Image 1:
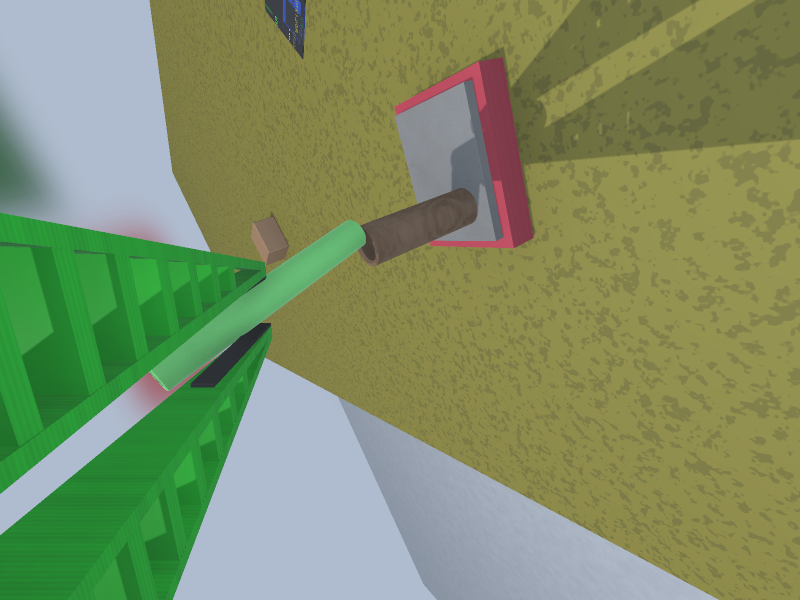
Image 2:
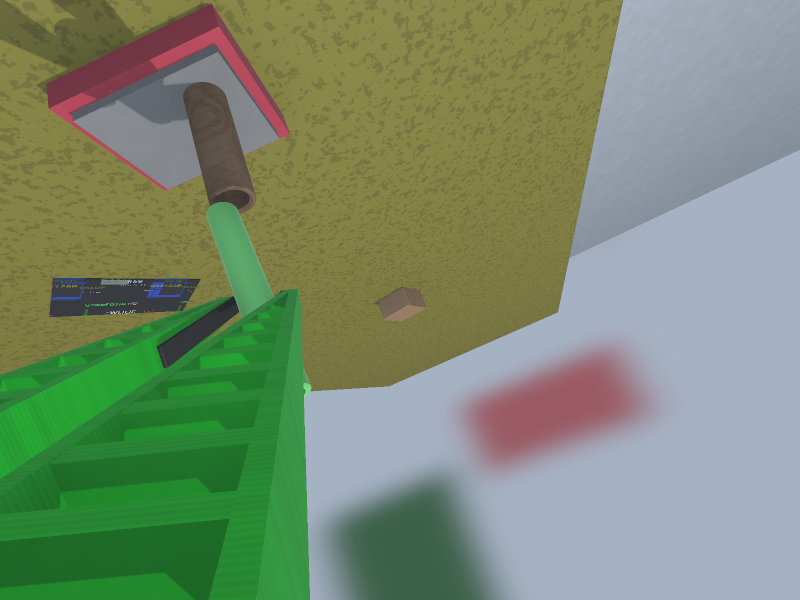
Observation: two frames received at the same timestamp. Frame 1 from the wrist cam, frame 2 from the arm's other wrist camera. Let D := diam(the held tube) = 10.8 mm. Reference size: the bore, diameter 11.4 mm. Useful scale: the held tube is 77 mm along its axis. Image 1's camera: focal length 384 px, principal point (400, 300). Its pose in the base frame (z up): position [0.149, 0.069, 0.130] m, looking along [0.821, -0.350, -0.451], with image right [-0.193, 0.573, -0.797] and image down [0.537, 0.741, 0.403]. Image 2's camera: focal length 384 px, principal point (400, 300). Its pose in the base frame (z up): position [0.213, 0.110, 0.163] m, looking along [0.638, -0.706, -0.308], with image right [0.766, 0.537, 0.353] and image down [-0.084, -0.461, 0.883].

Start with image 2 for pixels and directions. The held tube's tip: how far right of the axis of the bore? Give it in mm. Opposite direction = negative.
-4.6
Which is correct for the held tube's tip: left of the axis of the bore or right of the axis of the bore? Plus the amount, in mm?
4.6 mm left
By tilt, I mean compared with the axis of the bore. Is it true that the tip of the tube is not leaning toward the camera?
Yes
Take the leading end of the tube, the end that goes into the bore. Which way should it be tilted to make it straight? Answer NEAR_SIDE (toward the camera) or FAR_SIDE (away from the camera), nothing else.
NEAR_SIDE
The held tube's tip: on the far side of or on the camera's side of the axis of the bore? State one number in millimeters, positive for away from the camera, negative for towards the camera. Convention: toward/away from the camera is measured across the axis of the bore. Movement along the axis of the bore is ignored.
3.9
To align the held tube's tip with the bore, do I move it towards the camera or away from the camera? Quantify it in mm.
3.9 mm towards
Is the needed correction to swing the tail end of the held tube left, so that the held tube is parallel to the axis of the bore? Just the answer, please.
Yes
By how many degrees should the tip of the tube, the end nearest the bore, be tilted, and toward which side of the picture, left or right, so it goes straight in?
4° to the right
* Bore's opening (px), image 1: (365, 246)
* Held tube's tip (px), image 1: (355, 233)
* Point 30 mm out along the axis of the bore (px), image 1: (290, 277)
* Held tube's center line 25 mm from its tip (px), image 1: (304, 269)
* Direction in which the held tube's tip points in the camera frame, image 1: [0.61, -0.57, 0.55]
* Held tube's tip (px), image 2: (222, 214)
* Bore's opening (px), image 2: (233, 202)
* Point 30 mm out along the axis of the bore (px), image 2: (253, 274)
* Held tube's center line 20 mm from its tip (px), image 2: (236, 251)
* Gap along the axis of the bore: 1.6 mm
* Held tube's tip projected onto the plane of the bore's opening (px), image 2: (221, 210)
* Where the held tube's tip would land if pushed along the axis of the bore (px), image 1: (358, 231)
